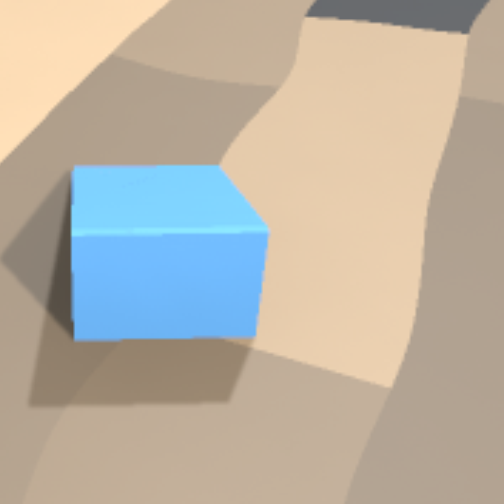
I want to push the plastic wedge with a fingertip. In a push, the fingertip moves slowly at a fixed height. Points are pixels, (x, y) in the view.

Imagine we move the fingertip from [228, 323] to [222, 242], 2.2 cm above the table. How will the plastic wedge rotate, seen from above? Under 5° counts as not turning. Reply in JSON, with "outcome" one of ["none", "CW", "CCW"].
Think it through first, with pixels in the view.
In the view, it goes mostly up.
The center of mass is at [158, 236]. Projected to the push's height, it's at [159, 191].
The push's line passes right of the center of mass.
Pushing up, right of the center of mass, turns it counterclockwise.
Answer: {"outcome": "CCW"}
